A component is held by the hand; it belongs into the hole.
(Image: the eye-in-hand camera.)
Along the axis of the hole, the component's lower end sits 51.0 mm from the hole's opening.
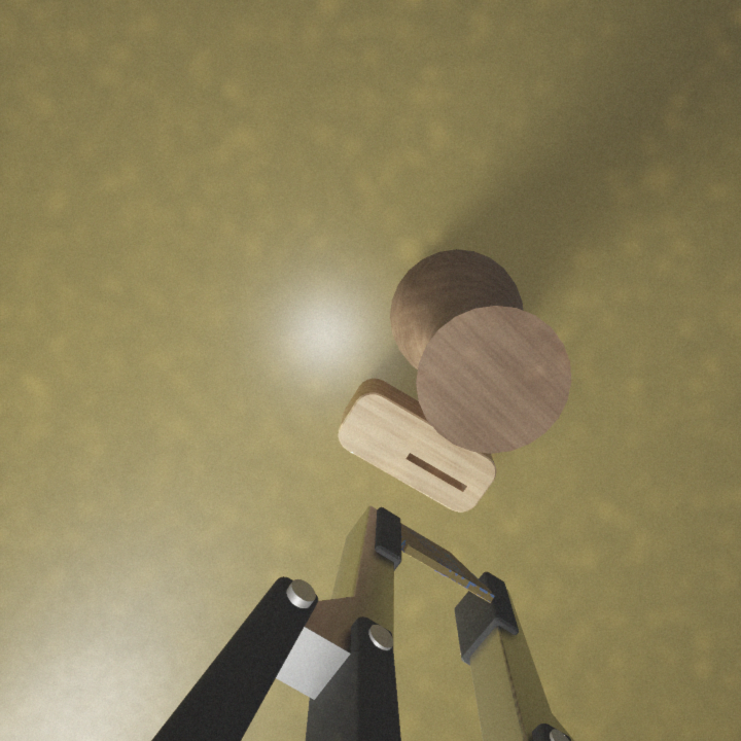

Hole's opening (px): x=436, y=472
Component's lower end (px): x=412, y=534
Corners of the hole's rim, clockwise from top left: x=409, y=452, x=467, y=486, x=463, y=492, x=405, y=458
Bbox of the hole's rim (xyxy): [405, 452, 467, 492]
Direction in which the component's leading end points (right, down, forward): [-0.19, 0.01, 0.98]
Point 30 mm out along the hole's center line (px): x=443, y=514
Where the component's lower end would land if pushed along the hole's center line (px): x=408, y=458

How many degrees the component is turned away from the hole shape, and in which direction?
2° clockwise

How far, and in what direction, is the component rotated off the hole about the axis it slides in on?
2 degrees clockwise

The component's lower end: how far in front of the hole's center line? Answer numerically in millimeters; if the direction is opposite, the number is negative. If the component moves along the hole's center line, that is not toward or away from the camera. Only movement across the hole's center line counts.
6

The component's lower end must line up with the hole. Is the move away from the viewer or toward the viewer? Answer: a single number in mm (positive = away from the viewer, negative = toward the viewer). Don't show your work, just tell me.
6

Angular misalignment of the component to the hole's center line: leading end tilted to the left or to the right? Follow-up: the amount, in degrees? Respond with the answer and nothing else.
Left, 15 degrees

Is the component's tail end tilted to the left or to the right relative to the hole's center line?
Right

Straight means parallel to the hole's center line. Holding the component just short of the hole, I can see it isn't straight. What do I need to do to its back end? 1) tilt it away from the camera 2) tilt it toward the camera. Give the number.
1

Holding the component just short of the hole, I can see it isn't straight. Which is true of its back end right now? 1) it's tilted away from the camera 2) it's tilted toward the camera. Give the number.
2
